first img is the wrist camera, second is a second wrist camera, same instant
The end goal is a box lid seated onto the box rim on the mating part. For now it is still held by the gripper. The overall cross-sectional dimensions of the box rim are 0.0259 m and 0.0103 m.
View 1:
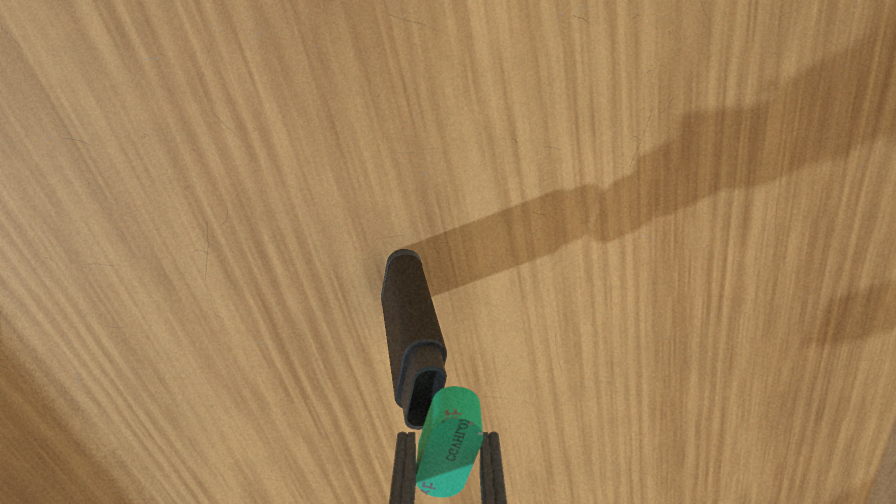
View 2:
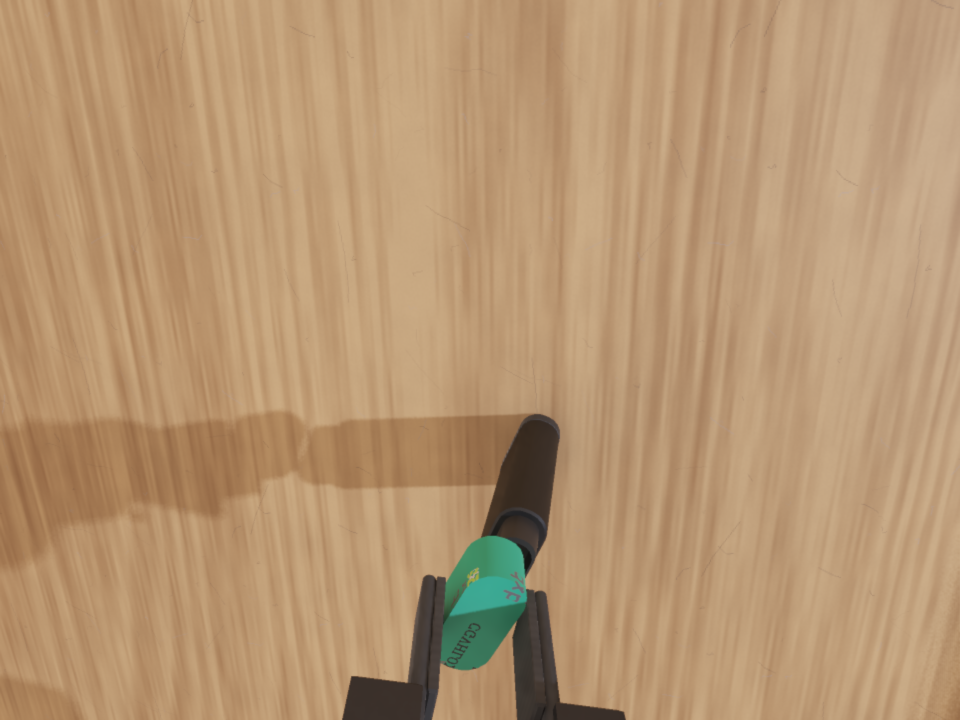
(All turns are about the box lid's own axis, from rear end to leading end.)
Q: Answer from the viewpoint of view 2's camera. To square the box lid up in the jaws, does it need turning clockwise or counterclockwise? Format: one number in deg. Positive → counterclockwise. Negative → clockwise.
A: 15.7

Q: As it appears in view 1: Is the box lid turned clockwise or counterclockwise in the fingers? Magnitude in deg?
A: clockwise, 15.7°

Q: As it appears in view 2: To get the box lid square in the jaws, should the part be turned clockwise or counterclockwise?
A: counterclockwise
